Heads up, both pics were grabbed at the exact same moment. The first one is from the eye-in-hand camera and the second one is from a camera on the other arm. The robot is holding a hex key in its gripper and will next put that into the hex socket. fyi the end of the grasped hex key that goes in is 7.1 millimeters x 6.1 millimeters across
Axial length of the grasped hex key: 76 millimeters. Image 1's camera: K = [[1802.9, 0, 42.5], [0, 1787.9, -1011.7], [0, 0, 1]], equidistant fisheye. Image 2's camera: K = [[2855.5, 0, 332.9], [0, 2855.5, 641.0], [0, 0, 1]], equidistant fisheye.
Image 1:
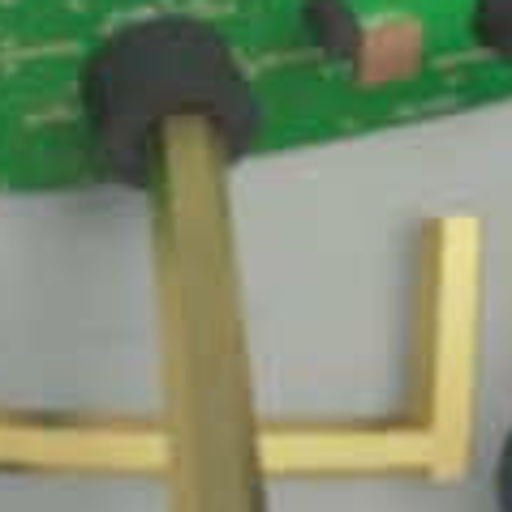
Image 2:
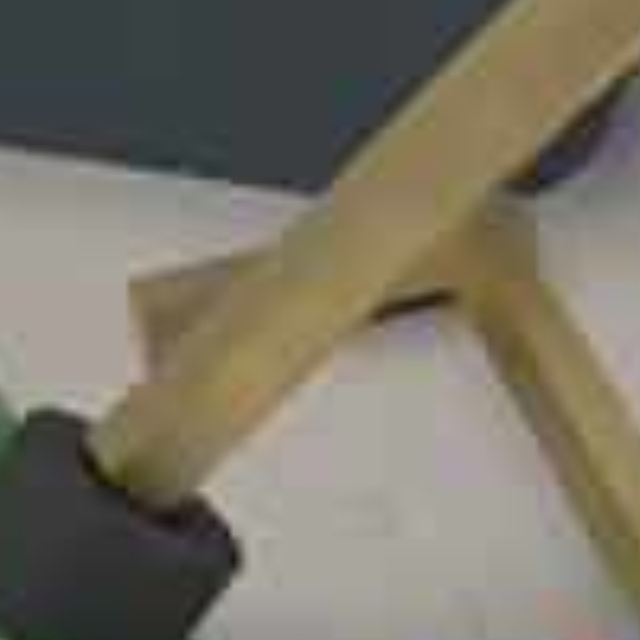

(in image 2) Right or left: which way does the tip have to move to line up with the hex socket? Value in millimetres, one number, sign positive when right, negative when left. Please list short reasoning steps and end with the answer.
Tip at [129, 473], hex socket at [135, 488]
Gap along the axis ≈ 0.8 mm
Pushed straight in, it lands at [121, 484]
Its miss has a component of 13.7 px left
Scale that way ≈ 17.38 px/mm
Offset = 13.7 / 17.38 = 0.8 mm
Answer: 0.8

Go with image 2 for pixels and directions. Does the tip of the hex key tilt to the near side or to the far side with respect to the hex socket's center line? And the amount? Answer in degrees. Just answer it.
Far side, 8°

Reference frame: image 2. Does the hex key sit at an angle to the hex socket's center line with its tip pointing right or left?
Left

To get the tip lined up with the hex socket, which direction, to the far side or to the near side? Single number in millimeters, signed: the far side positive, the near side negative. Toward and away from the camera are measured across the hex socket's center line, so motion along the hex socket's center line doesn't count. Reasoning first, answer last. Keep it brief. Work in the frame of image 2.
Image 2: tip at [129, 473], hex socket at [135, 488]
Image 1: tip at [183, 133], hex socket at [181, 137]
Let g be the gap along the axis, d the offset away from image 2's camera, and s the offset to the right in image 2
s ≈ -0.8 mm
In image 2 it looks 0.5 mm out along the axis: 0.96 g + 0.28 d = 0.5
In image 1 it looks 0.2 mm across the axis (right is positive): 0.45 d - 0.89 s = 0.2
Solving: g = 0.9 mm, d = -1.1 mm
Answer: 1.1
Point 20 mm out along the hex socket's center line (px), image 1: [244, 285]
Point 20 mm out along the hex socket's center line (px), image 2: [336, 209]
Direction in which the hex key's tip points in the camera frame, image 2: [-0.67, 0.63, 0.40]
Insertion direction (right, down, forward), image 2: [-0.58, 0.76, 0.28]
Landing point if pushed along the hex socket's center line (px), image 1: [181, 128]
